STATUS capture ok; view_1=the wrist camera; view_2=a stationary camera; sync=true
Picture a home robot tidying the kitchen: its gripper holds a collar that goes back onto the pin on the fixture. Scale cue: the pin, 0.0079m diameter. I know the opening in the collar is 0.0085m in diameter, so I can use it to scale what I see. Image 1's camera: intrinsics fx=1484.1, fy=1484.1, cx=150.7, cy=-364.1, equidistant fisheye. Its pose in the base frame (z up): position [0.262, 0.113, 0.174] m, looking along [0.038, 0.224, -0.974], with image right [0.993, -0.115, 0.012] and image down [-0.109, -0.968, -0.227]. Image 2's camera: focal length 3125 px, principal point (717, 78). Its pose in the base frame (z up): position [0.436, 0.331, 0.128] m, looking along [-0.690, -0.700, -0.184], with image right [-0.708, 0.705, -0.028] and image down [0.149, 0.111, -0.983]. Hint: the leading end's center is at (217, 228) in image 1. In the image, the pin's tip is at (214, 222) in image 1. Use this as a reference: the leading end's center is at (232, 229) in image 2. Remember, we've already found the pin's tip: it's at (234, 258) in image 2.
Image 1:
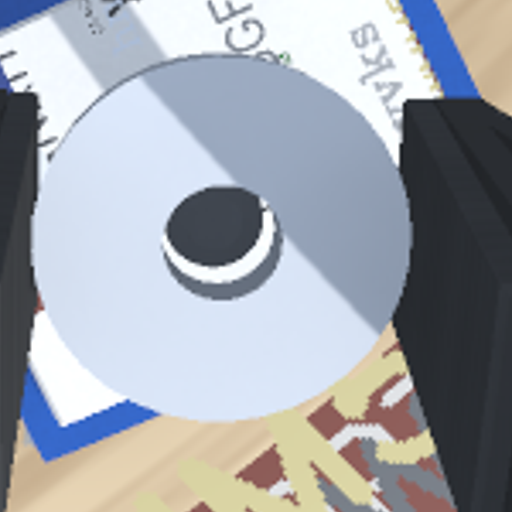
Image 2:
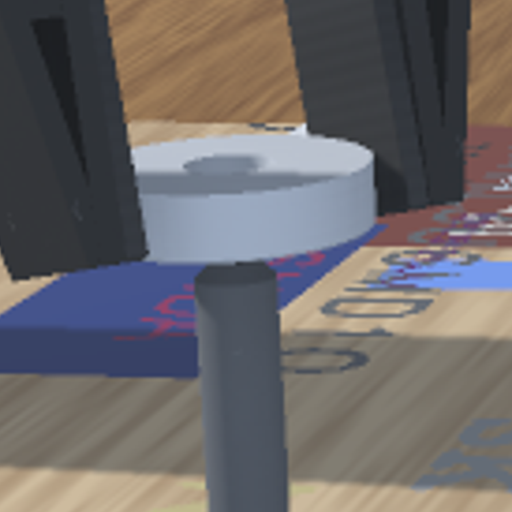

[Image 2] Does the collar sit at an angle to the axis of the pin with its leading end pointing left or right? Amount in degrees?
0 deg
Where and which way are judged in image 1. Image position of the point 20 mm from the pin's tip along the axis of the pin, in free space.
(231, 273)
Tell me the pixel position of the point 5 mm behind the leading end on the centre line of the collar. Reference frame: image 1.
(221, 239)
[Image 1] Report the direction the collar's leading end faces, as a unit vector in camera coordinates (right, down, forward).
[-0.01, 0.23, 0.97]
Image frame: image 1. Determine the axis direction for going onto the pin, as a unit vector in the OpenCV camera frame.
[-0.01, 0.23, 0.97]
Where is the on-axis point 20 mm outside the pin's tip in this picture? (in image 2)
(222, 50)
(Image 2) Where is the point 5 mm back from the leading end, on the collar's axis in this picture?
(229, 178)
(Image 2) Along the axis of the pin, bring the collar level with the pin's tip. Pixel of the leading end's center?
(234, 258)
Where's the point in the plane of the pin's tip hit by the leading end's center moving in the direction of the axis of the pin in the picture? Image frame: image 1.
(215, 222)
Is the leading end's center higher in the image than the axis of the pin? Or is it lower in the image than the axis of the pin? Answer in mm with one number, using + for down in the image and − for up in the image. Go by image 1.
0.0
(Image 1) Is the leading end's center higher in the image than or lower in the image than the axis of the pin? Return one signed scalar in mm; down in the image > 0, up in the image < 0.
0.0
